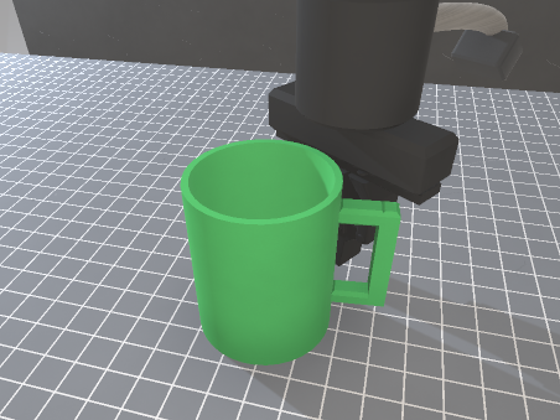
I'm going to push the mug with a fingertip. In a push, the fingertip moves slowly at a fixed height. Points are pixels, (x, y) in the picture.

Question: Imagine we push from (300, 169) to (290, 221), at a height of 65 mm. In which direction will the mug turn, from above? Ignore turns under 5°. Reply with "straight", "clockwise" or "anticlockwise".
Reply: clockwise

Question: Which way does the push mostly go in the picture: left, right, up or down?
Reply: down
